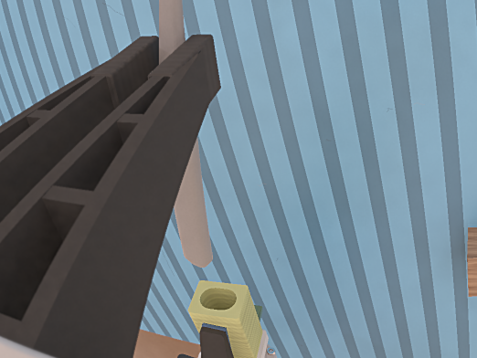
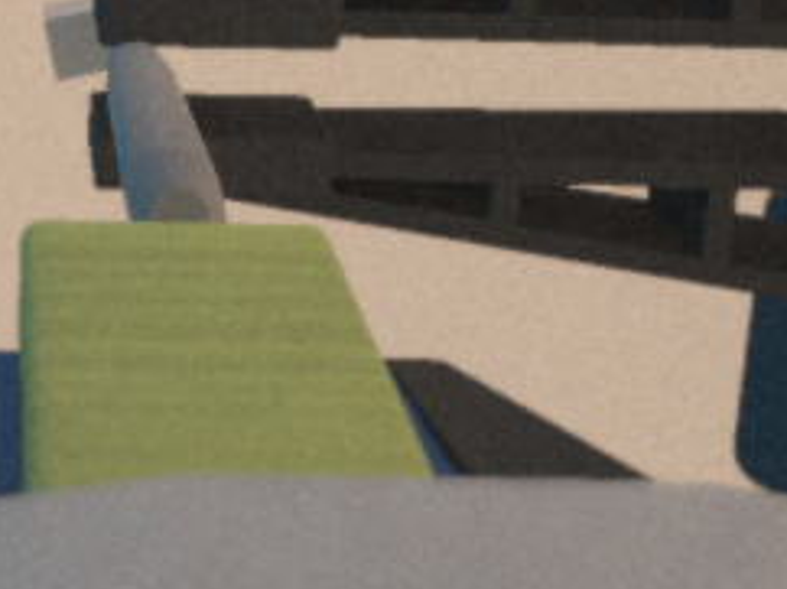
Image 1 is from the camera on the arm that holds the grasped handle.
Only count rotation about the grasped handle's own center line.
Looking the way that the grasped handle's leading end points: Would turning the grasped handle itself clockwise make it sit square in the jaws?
no
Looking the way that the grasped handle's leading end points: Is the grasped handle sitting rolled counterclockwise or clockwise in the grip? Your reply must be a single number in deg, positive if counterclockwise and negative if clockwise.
-13.7
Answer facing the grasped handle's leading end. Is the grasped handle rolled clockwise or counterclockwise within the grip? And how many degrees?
13.7° counterclockwise
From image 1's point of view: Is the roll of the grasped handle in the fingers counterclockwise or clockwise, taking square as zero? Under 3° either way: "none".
clockwise
